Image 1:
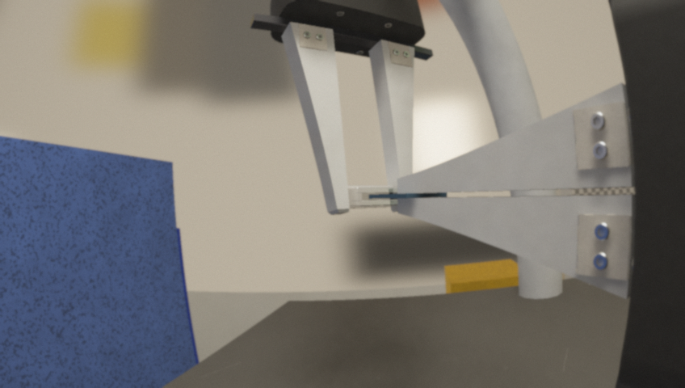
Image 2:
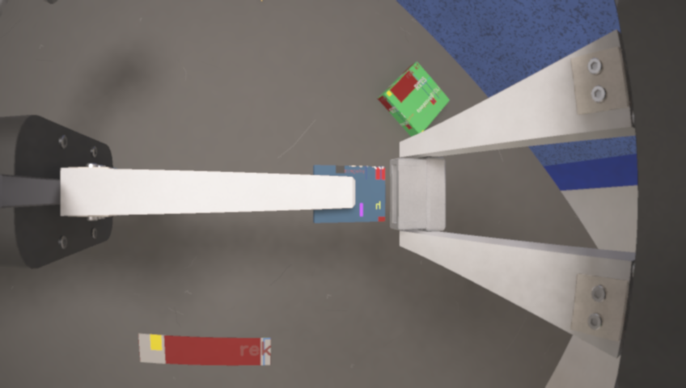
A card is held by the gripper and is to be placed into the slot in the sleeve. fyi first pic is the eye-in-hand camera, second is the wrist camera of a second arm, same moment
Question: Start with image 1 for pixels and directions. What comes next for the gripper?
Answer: It's lined up and straight, so push it straight in.
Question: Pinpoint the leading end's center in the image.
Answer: [388, 196]
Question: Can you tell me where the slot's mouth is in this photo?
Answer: [383, 196]
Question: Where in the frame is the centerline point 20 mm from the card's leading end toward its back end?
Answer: [411, 195]
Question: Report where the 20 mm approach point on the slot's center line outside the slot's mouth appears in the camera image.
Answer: [405, 195]
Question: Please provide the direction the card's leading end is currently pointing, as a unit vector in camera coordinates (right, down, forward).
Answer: [-0.46, 0.02, 0.89]
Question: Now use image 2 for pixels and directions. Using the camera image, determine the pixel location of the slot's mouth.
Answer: [394, 193]
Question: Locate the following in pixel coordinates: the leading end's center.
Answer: [384, 193]
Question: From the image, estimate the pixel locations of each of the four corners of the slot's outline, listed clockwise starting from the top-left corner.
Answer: [392, 165], [396, 164], [396, 223], [392, 222]
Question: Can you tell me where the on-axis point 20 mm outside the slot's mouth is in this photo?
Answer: [352, 193]
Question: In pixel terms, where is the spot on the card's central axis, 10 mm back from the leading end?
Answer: [363, 193]
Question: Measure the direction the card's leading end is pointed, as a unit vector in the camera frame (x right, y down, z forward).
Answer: [0.95, 0.00, 0.30]
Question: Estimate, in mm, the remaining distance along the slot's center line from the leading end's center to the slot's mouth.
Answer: 4.8 mm
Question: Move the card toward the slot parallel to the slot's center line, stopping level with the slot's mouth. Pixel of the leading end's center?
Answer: [394, 193]
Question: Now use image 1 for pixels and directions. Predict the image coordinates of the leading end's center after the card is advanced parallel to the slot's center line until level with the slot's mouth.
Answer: [383, 196]
